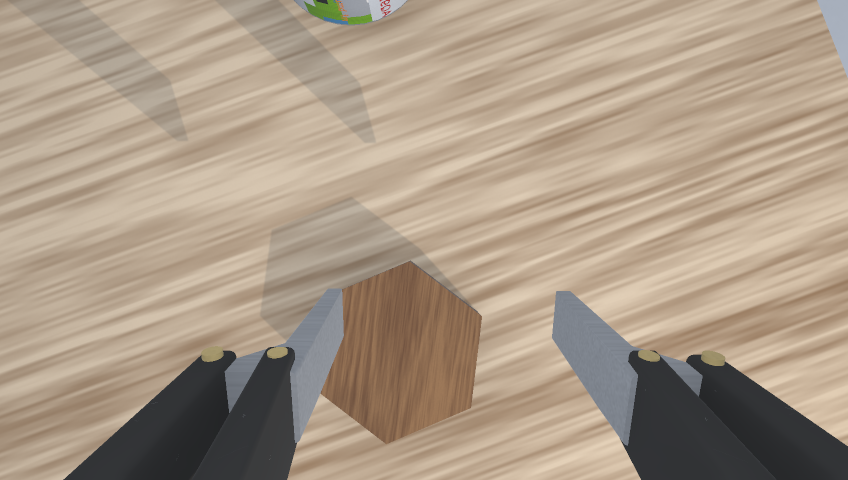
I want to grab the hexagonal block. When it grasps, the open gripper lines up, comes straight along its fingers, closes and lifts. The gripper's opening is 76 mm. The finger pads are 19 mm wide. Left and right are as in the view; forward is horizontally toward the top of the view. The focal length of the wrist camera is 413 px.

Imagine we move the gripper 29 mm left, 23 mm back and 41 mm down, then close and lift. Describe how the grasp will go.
A finger hits the hexagonal block on the way in.

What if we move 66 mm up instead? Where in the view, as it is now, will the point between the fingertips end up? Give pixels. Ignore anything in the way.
(470, 363)

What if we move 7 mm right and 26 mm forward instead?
(468, 240)

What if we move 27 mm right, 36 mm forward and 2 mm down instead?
(520, 214)

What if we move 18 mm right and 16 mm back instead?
(499, 359)

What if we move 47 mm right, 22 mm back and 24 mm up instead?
(608, 400)

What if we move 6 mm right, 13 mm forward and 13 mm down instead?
(461, 275)

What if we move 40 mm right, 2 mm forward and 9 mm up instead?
(569, 311)

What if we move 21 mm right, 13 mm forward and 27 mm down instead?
(494, 273)
